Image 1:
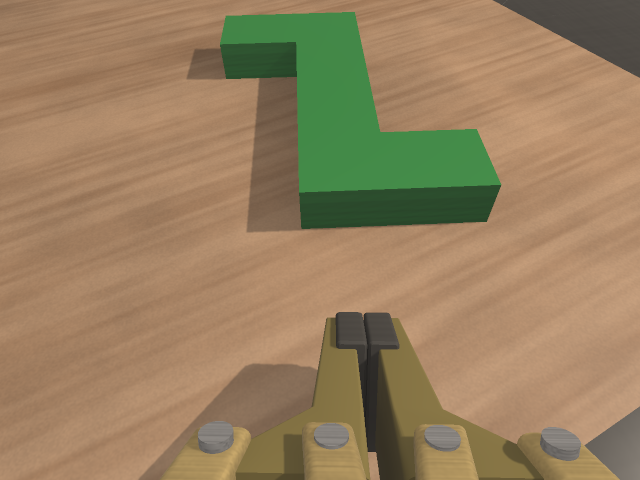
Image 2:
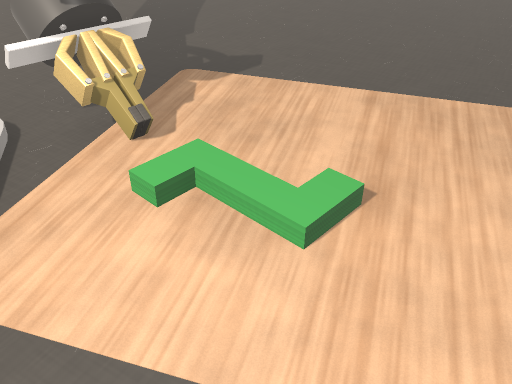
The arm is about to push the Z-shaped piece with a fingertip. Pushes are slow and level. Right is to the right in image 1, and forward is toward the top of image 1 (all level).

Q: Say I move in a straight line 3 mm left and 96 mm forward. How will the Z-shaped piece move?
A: It slides along with almost no turn.
